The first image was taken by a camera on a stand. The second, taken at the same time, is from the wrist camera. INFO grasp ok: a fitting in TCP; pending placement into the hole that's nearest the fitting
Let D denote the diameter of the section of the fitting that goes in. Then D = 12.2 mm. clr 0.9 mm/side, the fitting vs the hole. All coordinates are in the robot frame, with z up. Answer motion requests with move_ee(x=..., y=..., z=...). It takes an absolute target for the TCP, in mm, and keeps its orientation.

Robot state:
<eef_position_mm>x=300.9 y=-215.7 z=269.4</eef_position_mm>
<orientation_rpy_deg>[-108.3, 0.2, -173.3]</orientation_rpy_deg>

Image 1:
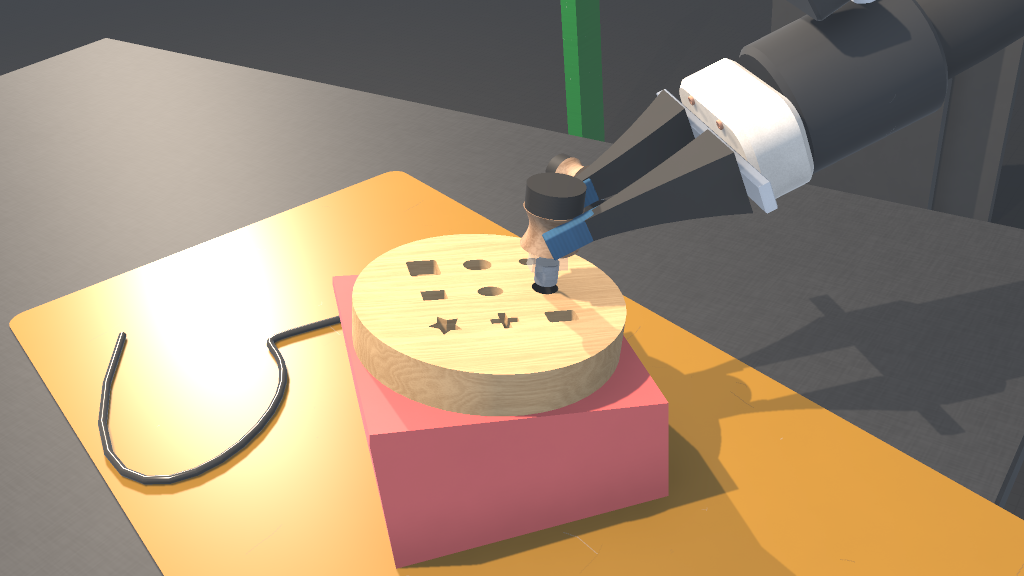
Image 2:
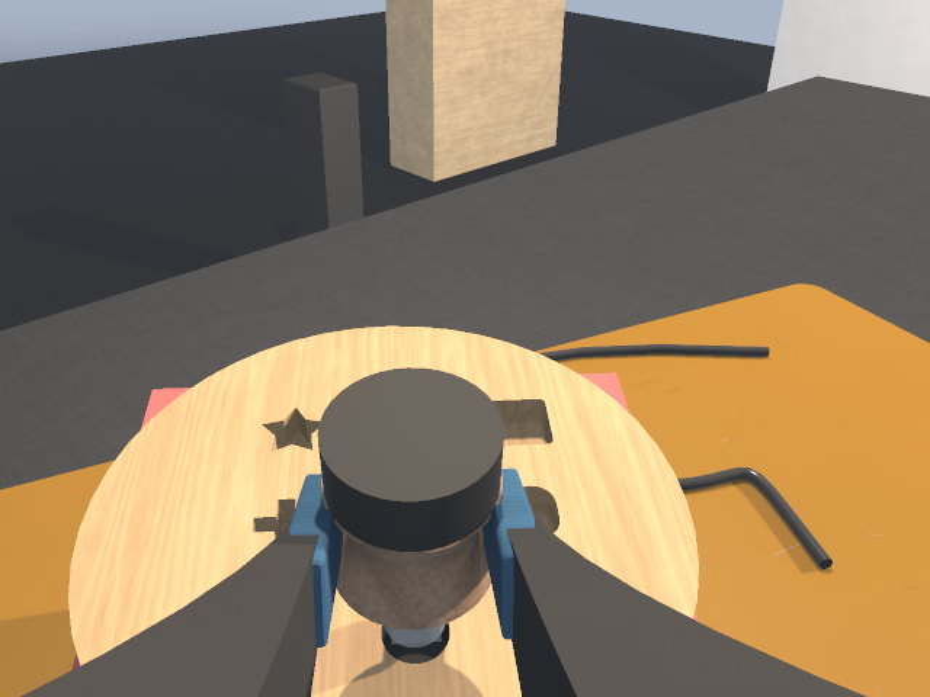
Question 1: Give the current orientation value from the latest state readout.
[-108.3, 0.2, -173.3]
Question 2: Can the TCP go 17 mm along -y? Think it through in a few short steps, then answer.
Now at x=300.9 y=-215.7 z=269.4
Move by x=0.0 y=-17.0 z=0.0
x: 300.9 + 0.0 = 300.9
y: -215.7 - 17.0 = -232.7
z: 269.4 + 0.0 = 269.4
So: move_ee(x=300.9, y=-232.7, z=269.4)
